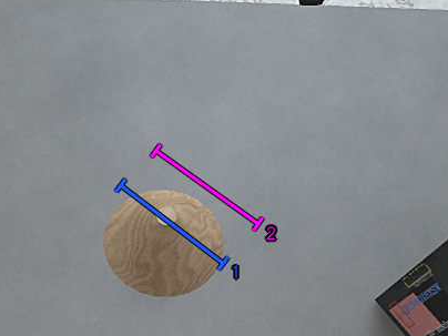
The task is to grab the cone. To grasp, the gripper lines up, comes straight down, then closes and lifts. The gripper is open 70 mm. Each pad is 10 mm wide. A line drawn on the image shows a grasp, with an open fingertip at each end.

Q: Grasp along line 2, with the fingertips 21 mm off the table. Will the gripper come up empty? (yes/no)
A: yes
